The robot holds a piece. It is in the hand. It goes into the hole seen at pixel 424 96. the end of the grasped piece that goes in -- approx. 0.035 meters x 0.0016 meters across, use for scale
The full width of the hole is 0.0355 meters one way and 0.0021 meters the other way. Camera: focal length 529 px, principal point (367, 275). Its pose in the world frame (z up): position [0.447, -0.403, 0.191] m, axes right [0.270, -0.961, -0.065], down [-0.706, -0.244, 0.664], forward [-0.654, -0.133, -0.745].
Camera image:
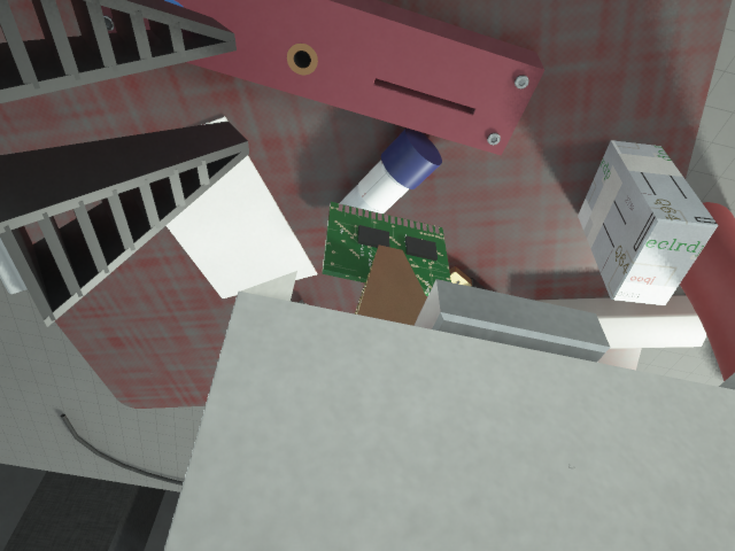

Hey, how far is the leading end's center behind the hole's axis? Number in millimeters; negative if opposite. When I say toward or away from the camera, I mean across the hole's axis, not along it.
19
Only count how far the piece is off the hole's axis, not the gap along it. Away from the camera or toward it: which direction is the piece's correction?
Toward the camera.
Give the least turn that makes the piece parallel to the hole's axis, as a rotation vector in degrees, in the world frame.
[-3, -1, 0]
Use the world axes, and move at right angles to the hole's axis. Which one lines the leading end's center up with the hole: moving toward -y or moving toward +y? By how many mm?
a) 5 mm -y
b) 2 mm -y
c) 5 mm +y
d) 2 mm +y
a
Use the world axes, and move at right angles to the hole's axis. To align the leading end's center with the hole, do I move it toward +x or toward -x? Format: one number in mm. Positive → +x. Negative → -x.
21
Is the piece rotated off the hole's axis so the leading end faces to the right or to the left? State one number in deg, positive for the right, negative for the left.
-3
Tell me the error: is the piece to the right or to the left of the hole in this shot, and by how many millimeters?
To the left, 11 millimeters
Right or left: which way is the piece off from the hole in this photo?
It's off to the left.
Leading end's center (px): (387, 216)
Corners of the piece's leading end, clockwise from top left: (331, 201), (442, 227), (440, 231), (329, 205)
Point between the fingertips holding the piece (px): (381, 269)
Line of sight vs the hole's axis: 23°
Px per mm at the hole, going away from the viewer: 2.9
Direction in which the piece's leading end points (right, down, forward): [0.01, -0.66, 0.75]
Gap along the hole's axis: 43 mm
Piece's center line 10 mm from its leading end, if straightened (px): (385, 236)
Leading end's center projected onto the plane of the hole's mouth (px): (391, 147)
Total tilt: 3°
